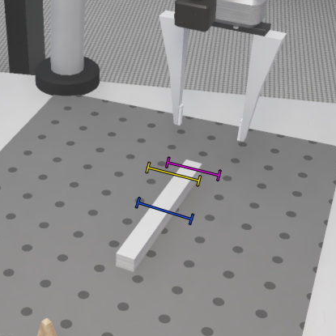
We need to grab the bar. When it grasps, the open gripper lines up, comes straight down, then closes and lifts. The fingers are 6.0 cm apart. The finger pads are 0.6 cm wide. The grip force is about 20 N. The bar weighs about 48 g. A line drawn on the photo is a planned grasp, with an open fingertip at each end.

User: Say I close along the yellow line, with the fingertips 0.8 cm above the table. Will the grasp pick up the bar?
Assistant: Yes
